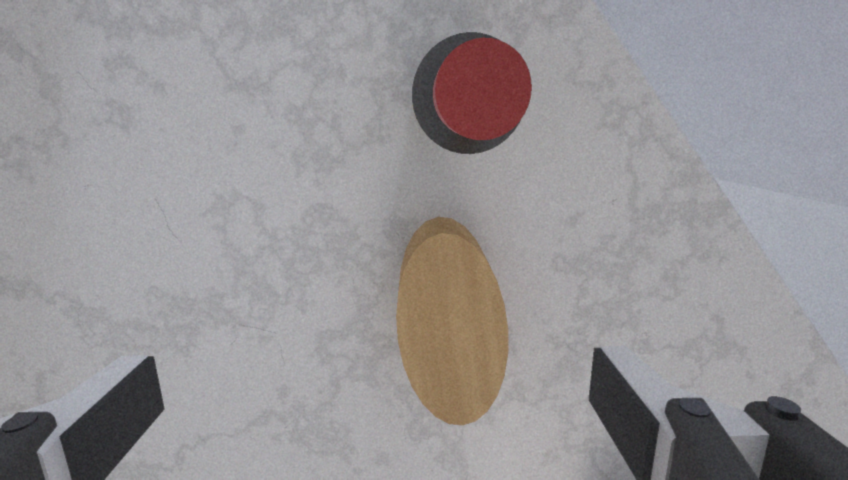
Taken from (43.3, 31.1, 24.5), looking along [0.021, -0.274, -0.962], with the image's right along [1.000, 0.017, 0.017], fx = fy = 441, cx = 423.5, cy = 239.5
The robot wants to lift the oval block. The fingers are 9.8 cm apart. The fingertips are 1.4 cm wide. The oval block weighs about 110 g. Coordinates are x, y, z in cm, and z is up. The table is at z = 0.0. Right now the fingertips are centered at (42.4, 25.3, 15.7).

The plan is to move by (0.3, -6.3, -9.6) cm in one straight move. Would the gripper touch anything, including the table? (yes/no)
no
